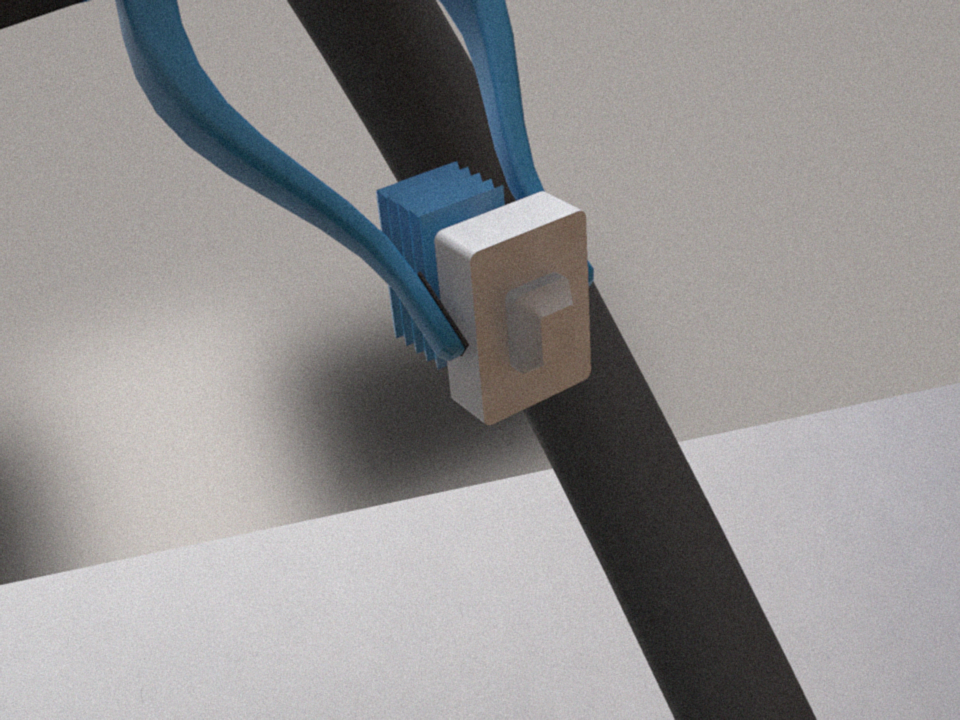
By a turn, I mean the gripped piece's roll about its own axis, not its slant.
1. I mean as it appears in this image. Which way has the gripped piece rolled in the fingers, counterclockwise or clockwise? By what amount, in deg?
Clockwise, 5°
